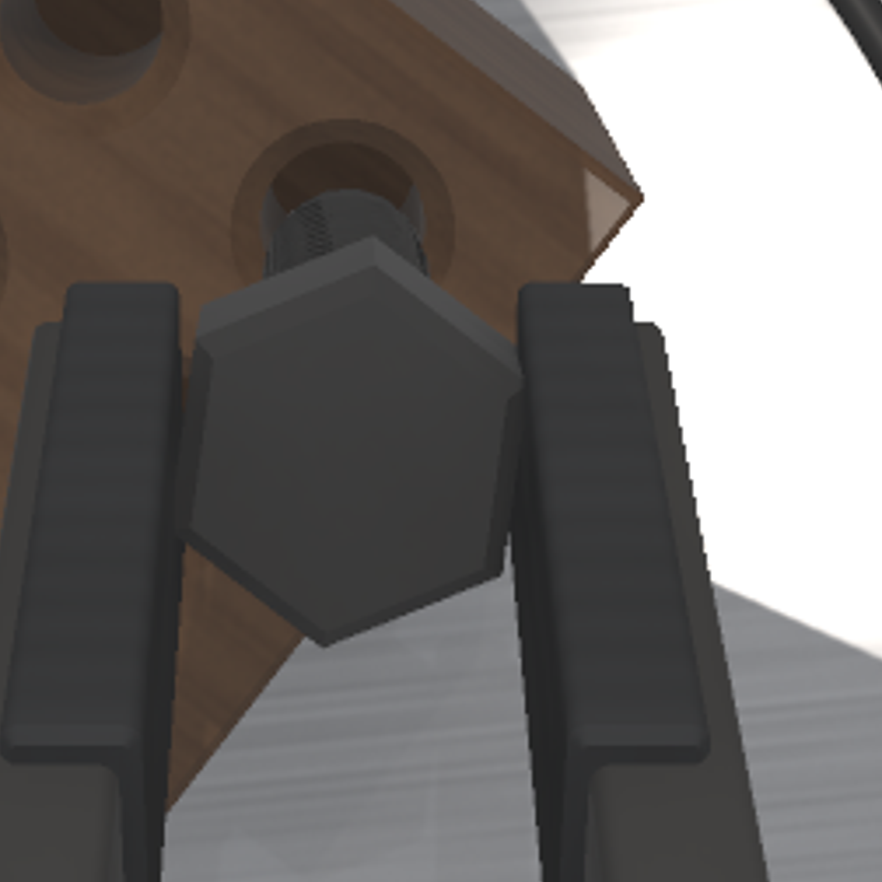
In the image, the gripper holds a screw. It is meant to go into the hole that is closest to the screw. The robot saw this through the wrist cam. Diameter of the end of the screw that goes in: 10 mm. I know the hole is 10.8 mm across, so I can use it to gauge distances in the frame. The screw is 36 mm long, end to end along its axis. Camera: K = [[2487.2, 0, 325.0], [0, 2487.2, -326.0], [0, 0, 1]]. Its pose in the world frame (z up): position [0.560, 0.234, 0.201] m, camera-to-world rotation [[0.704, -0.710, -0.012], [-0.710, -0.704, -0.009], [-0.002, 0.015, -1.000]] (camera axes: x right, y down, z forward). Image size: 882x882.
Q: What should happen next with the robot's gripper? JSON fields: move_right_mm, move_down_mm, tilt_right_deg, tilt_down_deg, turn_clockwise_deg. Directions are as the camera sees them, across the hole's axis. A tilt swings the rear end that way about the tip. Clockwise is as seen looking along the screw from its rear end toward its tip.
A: {"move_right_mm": -0.2, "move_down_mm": 0.1, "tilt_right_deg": 0, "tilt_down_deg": 0, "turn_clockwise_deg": 0}

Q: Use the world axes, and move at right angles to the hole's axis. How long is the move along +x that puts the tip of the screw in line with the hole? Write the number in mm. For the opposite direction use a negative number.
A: 0

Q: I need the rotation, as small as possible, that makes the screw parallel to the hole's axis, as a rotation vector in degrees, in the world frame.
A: [0, 0, 0]

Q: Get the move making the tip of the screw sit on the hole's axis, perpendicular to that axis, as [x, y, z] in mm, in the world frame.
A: [-0.2, 0.0, 0.0]

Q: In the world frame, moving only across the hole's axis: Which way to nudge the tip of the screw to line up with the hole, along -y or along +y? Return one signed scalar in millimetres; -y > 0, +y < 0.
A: 0
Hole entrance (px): (342, 231)
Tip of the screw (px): (346, 268)
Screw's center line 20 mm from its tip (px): (347, 363)
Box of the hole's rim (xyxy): [259, 148, 426, 314]
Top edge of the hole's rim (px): (342, 148)
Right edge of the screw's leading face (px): (425, 268)
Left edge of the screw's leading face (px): (266, 268)
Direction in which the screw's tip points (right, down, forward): [0.01, -0.01, 1.00]
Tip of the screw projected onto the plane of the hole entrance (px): (345, 229)
